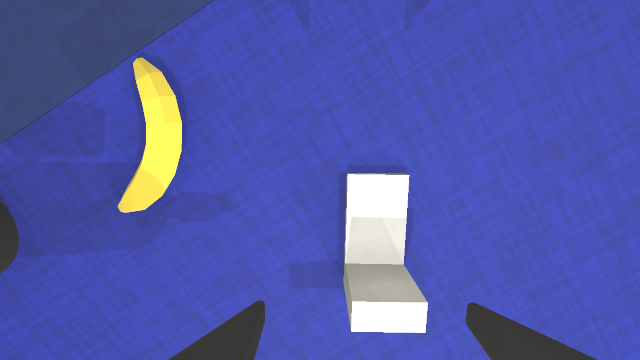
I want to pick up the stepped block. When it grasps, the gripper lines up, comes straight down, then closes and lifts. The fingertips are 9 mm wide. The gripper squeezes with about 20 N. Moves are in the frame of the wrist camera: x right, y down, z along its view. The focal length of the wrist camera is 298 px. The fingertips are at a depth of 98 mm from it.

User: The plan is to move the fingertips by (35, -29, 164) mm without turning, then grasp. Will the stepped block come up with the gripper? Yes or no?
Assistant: Yes
